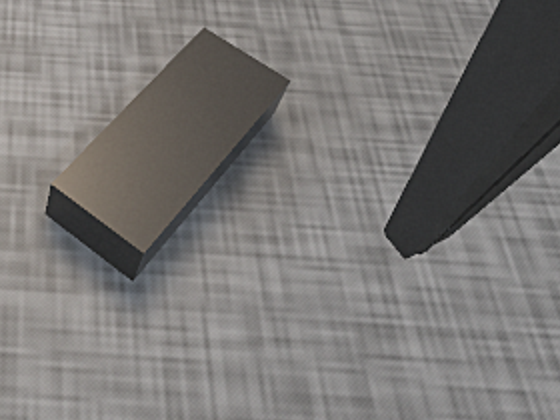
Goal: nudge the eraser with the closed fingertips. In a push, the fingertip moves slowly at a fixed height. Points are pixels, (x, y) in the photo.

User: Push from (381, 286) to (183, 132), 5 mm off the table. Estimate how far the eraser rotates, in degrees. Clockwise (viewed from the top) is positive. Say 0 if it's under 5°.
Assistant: -17
